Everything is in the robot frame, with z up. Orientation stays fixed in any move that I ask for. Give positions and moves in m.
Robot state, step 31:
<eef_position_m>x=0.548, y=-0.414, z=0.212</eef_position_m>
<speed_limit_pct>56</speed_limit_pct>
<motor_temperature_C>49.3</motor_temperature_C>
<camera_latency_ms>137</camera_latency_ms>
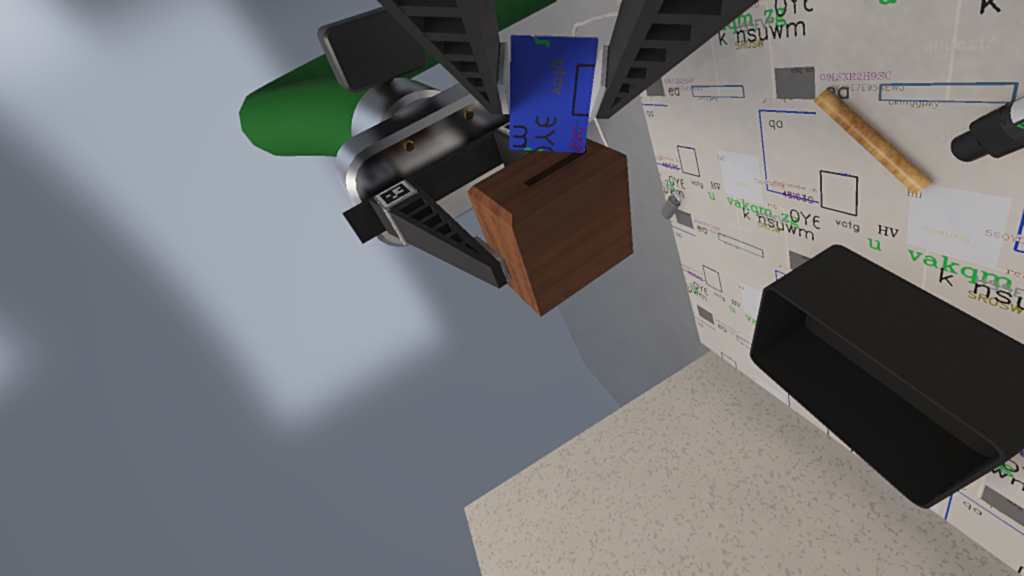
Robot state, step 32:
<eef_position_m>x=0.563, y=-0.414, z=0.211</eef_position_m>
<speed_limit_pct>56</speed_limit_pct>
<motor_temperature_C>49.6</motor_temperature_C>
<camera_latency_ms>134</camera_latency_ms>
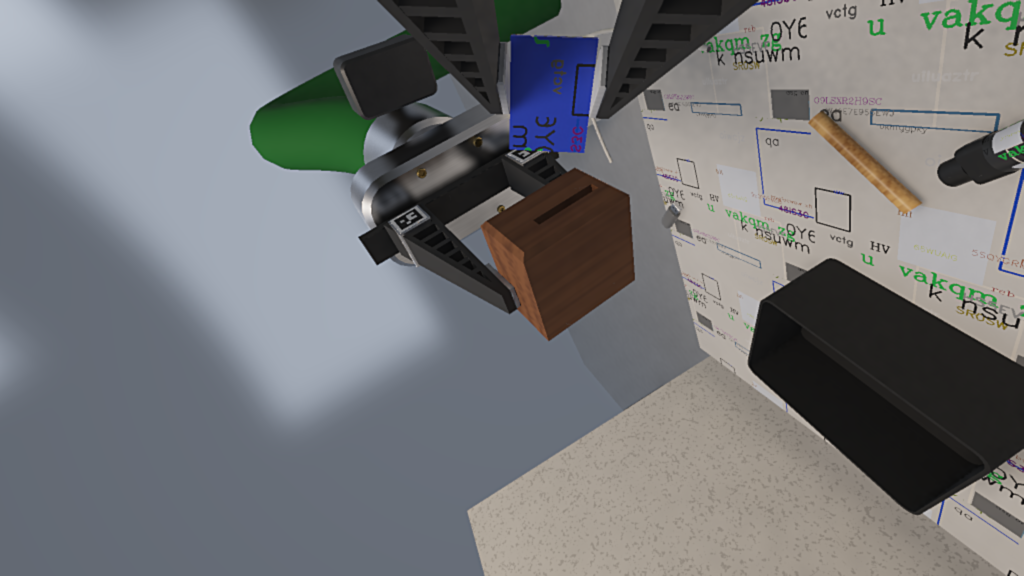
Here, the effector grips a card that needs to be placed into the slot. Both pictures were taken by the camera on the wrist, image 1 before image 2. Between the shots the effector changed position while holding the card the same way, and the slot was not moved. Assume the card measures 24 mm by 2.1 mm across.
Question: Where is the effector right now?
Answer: x=0.563, y=-0.414, z=0.211

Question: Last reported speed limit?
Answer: 56%

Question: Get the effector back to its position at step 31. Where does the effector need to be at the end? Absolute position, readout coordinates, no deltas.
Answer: x=0.548, y=-0.414, z=0.212
